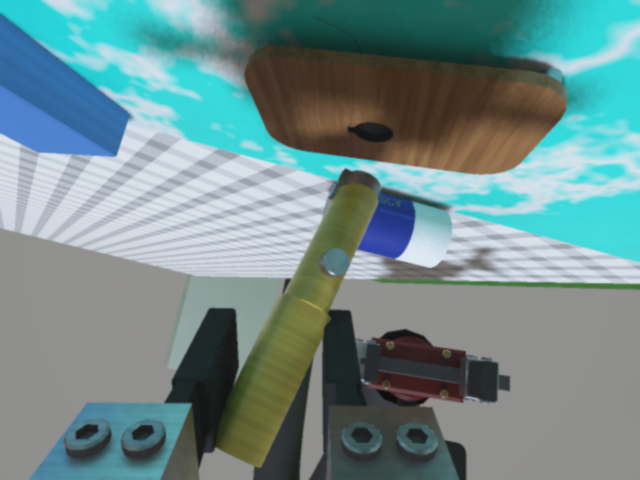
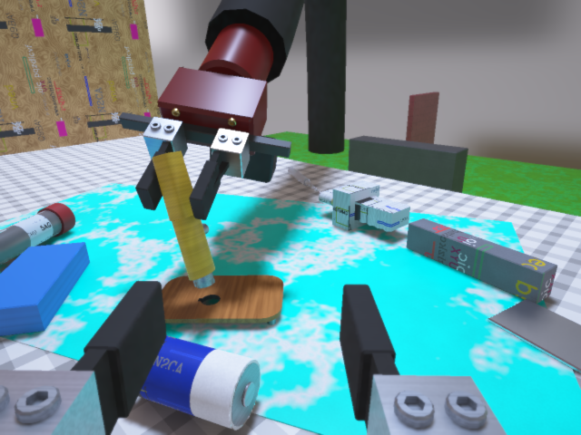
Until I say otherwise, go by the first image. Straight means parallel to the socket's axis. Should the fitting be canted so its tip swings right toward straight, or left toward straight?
Left
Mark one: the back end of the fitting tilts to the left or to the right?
left
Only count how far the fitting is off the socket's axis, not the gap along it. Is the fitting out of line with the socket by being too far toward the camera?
No
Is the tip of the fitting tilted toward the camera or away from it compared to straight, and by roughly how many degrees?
Away from the camera, 11°
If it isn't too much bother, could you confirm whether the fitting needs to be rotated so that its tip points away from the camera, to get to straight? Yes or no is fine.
No
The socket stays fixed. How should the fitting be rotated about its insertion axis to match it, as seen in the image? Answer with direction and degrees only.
counterclockwise 21 degrees
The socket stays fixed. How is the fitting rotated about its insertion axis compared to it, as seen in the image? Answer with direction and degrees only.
clockwise 21 degrees
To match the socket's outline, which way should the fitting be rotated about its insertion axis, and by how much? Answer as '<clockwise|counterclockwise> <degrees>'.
counterclockwise 21
